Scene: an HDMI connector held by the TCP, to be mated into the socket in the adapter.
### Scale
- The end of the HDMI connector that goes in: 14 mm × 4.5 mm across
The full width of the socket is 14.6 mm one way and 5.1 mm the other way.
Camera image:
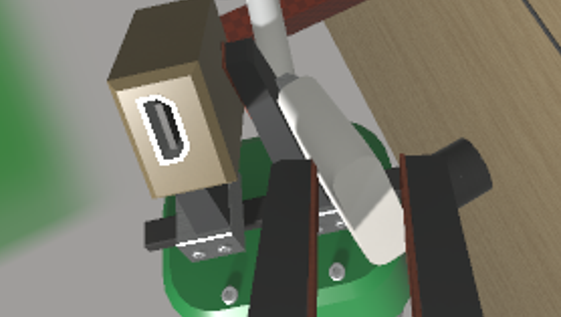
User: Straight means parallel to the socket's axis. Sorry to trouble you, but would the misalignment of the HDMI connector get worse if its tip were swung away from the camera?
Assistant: Yes

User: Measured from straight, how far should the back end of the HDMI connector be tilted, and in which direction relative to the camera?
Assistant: 13°, away from the camera

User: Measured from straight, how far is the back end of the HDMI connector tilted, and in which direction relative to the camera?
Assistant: 13°, toward the camera

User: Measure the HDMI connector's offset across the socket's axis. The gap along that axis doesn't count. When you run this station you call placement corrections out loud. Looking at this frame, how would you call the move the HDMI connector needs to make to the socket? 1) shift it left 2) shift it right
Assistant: 1

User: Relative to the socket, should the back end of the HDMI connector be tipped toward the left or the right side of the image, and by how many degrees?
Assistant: Toward the left side, 14 degrees

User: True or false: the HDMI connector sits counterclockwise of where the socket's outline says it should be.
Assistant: True.

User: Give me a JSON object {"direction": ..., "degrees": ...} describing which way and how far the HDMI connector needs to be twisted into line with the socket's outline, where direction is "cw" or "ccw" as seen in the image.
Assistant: {"direction": "cw", "degrees": 10}

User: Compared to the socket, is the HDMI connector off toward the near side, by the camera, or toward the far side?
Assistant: Toward the near side, 10 mm.
